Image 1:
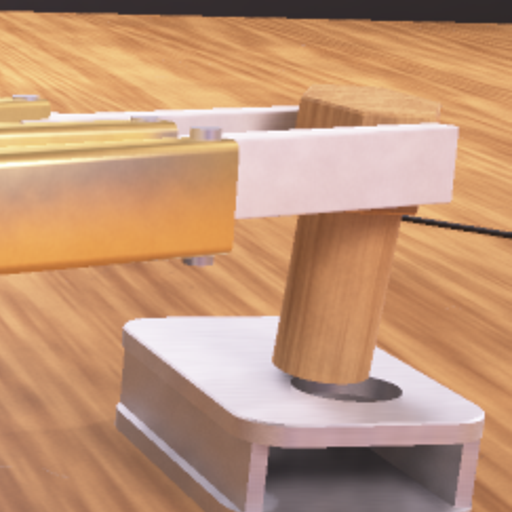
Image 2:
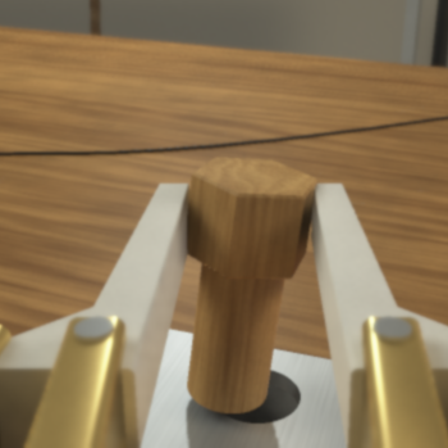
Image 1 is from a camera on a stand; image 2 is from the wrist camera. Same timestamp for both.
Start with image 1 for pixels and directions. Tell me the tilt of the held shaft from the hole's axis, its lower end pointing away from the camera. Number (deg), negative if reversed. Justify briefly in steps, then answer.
Lower end at (320, 367)
30 mm back along its center line: (352, 200)
If it were straight, that would be at (340, 197)
The difference has a component of 1.9 px closer to the camera
At about 0.97 px/mm, that's 1.9 / 0.97 = 2.0 mm
Its upper end leans asin(2.0 / 30) = 4° that way, so its lower end points farther from the camera
Answer: 4
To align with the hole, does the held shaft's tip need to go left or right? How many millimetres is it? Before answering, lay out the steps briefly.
Lower end at (320, 367), hole at (346, 386)
Gap along the axis ≈ 2.0 mm
Pushed straight in, it lands at (318, 378)
Its miss has a component of 28.2 px left
Scale that way ≈ 5.87 px/mm
Offset = 28.2 / 5.87 = 4.8 mm
Answer: right, 4.8 mm
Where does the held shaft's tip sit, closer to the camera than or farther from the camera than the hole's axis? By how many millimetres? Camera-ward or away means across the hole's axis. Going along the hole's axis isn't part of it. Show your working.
Image 1: lower end at (320, 367), hole at (346, 386)
Image 2: lower end at (227, 387), hole at (256, 394)
Let g be the gap along the axis, d the offset away from image 1's camera, and s the offset to the right in image 1
s ≈ -4.8 mm
In image 1 it looks 3.0 mm out along the axis: 0.97 g + 0.25 d = 3.0
In image 2 it looks -6.2 mm across the axis (right is positive): -0.77 d + 0.64 s = -6.2
Solving: g = 2.0 mm, d = 4.1 mm
Answer: farther, 4.1 mm
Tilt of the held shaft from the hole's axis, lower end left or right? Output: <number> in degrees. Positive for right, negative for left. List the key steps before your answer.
Lower end at (320, 367)
30 mm back along its center line: (352, 200)
If it were straight, that would be at (340, 197)
The difference has a component of 12.8 px right
At about 6.03 px/mm, that's 12.8 / 6.03 = 2.1 mm
Its upper end leans asin(2.1 / 30) = 4° that way, so its lower end points left
Answer: -4
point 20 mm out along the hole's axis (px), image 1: (360, 273)
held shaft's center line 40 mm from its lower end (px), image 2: (251, 210)
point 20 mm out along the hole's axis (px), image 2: (259, 309)
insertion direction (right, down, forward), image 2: [-0.04, 0.96, 0.27]
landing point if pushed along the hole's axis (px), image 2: (226, 395)
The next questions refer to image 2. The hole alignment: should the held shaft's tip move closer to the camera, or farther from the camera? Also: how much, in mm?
farther, 1.0 mm
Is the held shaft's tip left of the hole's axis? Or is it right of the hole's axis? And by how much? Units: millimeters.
left, 6.2 mm
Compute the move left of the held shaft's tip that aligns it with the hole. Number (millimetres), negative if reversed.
-6.2
